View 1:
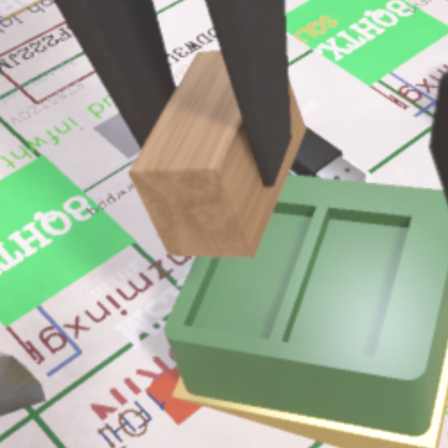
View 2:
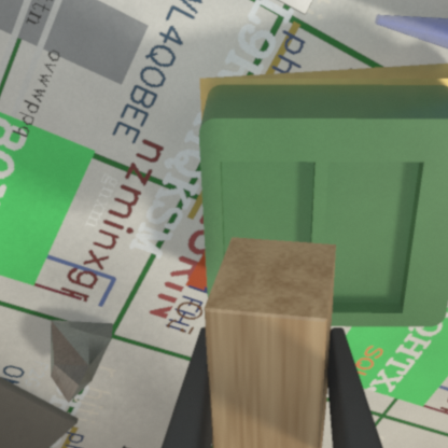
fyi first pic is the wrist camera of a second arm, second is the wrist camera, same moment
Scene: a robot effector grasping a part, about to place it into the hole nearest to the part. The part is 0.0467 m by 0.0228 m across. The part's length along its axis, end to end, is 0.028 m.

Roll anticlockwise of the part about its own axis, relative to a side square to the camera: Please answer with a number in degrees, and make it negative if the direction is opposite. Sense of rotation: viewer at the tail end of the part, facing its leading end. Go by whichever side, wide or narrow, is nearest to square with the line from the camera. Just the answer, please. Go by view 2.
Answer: 9

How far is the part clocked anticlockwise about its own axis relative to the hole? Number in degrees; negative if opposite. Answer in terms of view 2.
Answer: 0

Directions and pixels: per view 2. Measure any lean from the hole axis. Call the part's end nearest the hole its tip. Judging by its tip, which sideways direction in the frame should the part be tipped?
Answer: Left

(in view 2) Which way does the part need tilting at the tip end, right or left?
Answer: Left

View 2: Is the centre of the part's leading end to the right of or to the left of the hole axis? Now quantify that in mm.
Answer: Right, 3.6 mm

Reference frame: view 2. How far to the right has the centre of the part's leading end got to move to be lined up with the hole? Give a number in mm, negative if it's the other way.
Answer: -3.6

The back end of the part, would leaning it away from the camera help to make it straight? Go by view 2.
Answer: Yes

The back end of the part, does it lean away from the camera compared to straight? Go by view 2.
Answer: No

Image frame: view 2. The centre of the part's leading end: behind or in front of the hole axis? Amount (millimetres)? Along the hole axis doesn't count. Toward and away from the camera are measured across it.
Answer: Behind, 3.3 mm

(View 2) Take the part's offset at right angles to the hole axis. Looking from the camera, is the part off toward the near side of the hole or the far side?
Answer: Far side

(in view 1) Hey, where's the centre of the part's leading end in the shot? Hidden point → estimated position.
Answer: [240, 190]

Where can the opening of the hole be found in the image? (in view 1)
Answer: [252, 263]

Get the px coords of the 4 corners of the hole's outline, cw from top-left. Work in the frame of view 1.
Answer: [238, 197], [316, 205], [268, 339], [183, 325]

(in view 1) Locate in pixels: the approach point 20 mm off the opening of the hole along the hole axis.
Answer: [239, 213]

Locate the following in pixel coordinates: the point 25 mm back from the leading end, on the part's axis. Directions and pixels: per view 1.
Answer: [209, 114]

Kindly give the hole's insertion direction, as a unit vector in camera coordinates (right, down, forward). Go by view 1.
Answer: [0.20, 0.74, 0.65]

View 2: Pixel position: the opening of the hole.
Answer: [267, 242]

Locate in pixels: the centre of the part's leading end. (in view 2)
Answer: [282, 326]

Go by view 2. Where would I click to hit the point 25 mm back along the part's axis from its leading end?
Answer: [267, 399]

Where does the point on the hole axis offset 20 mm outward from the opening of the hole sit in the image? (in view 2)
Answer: [267, 284]

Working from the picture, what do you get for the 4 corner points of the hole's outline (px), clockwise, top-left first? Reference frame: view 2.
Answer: [220, 161], [315, 161], [308, 312], [225, 312]

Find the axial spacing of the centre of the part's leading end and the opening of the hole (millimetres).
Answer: 32.2 mm

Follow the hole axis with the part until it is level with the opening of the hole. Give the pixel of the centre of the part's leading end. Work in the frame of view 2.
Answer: [280, 252]

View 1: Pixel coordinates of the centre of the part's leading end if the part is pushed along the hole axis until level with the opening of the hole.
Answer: [261, 273]

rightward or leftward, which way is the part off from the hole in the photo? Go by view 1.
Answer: rightward
